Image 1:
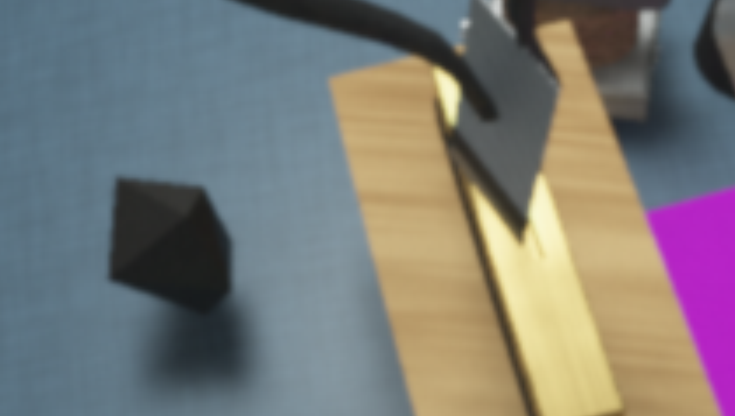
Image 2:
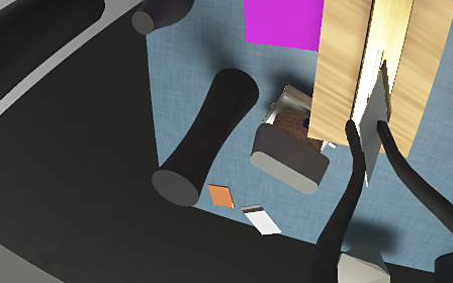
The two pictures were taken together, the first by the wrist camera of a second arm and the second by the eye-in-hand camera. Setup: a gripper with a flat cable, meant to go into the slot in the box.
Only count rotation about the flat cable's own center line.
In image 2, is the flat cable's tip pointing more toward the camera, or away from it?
away
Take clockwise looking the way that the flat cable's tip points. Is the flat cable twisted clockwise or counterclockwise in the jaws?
counterclockwise
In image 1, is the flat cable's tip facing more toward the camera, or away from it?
away
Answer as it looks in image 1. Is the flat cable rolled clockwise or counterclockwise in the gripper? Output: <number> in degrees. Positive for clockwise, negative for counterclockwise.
-19
